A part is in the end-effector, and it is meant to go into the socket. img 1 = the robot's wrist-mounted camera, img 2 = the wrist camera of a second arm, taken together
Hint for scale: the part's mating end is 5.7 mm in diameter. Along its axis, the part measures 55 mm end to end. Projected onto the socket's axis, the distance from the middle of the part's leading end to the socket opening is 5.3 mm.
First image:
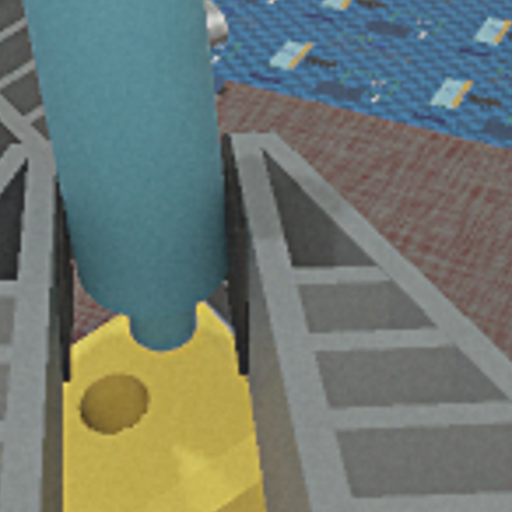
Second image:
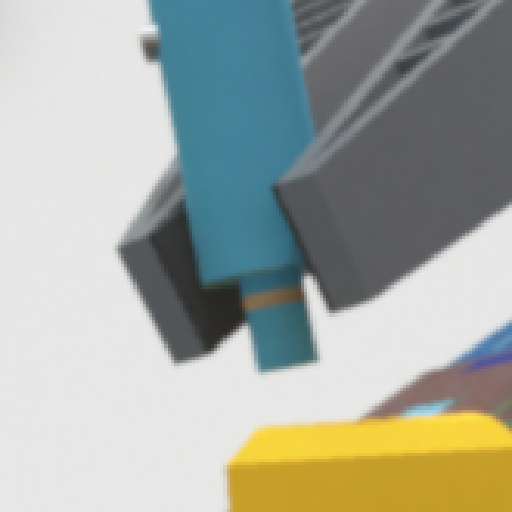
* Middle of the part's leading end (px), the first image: (163, 325)
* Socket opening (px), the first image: (113, 401)
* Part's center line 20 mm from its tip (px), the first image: (138, 157)
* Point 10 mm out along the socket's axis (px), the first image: (84, 333)
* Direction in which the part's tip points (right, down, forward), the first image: [0.14, 0.69, 0.71]
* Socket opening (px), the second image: (362, 423)
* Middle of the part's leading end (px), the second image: (288, 368)
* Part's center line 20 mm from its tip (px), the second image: (246, 145)
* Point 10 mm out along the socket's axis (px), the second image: (356, 311)
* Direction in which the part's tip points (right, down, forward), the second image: [0.19, 0.98, 0.10]
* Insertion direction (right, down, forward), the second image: [0.06, 0.99, 0.12]
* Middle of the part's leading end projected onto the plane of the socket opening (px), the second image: (292, 427)
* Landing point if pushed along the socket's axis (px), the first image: (176, 362)

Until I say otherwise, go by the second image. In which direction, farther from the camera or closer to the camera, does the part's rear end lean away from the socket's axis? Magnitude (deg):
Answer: 1.0 deg farther

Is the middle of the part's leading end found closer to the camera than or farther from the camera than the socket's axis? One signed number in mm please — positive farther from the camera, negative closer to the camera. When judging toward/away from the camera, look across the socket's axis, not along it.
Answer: 0.2

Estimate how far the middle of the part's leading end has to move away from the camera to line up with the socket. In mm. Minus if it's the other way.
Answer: -0.2

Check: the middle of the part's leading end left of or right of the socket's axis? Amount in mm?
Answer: 6.4 mm left

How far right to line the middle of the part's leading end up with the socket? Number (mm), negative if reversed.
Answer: 6.4

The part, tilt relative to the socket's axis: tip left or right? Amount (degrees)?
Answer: 7.3 deg right

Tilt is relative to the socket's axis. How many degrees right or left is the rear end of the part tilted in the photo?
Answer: 7.3° left.

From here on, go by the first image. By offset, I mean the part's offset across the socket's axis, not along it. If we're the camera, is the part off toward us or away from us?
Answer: away from us
